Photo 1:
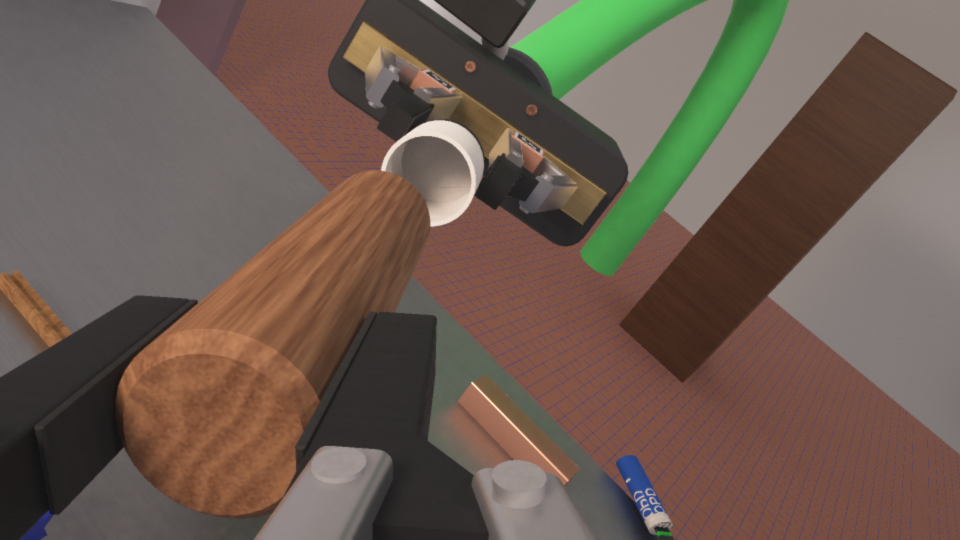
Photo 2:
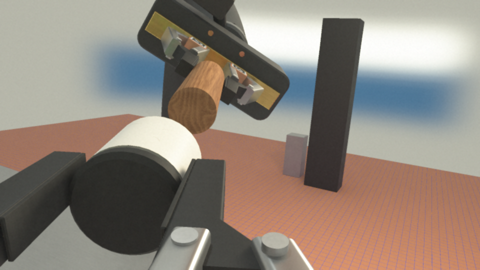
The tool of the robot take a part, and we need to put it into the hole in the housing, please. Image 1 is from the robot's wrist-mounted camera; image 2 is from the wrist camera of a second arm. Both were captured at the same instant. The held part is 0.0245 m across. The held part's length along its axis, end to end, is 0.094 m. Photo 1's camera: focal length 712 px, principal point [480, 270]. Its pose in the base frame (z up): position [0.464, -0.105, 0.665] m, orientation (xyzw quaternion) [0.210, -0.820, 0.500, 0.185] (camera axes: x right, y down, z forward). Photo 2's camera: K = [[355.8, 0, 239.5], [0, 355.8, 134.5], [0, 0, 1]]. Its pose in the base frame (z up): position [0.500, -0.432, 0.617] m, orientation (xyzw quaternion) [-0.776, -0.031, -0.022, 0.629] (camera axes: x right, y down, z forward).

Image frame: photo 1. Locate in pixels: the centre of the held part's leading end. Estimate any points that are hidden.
[379, 220]
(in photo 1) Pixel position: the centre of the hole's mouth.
[427, 179]
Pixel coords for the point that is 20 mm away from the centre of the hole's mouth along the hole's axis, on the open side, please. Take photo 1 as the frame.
[416, 193]
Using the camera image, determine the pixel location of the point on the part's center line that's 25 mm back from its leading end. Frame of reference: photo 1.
[355, 251]
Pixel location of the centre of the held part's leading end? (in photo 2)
[191, 112]
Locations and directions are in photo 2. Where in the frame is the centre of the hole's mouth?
[157, 158]
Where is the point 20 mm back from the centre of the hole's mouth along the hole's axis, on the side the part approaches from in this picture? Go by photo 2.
[170, 139]
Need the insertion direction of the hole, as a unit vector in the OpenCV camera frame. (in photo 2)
[-0.03, 0.32, -0.95]
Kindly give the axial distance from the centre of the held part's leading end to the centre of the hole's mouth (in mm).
58
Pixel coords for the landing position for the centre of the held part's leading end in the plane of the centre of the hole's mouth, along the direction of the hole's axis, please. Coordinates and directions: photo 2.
[165, 156]
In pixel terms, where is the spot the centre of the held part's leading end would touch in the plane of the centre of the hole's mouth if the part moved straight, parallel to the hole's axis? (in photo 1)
[422, 172]
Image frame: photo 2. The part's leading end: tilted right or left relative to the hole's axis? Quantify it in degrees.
1.6 degrees right
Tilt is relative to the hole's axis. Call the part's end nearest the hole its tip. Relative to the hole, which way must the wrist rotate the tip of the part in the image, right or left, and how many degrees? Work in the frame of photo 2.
Left, 1.6 degrees
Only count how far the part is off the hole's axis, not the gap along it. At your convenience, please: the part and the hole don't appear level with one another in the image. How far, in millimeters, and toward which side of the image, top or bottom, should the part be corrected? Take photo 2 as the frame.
Toward the bottom, 1 mm
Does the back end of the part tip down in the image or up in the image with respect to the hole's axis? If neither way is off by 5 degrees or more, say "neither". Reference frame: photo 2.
neither
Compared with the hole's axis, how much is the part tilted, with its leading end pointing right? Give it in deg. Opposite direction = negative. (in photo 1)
-2.0
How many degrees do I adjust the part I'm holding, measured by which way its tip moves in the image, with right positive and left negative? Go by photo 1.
2.0°
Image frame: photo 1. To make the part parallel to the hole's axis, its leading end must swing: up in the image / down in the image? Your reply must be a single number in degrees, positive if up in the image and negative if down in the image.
+0.1
